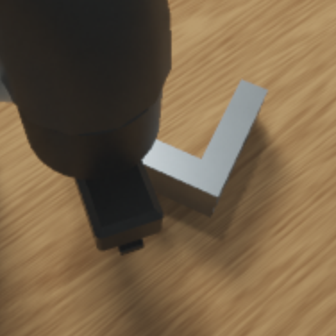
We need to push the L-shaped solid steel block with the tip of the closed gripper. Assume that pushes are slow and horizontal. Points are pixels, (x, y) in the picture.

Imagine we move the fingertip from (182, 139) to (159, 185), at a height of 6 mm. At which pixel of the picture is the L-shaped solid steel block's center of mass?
(195, 154)

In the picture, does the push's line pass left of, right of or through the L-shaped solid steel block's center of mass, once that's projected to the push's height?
Left of it

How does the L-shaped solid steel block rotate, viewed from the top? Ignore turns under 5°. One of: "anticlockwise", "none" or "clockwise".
anticlockwise
